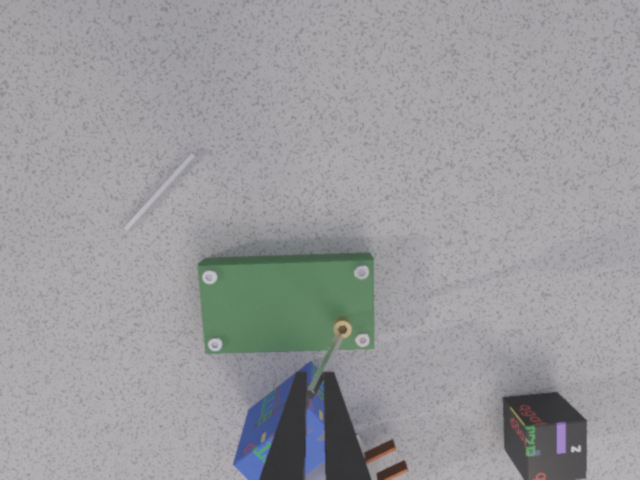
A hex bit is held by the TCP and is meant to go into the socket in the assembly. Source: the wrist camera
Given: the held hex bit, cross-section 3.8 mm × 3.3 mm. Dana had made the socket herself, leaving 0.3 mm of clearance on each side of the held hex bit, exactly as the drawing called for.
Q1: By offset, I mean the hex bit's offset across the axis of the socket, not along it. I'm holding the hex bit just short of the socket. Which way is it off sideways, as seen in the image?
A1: Left.
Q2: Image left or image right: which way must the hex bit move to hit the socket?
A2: Image right
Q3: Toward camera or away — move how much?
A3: 3 mm toward the camera.
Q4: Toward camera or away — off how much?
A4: 3 mm away from the camera.
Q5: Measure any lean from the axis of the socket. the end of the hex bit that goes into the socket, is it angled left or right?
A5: right
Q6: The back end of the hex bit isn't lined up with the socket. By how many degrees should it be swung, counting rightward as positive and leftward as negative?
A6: +15°
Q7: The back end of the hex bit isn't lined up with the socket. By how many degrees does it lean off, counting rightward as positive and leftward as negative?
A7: -15°
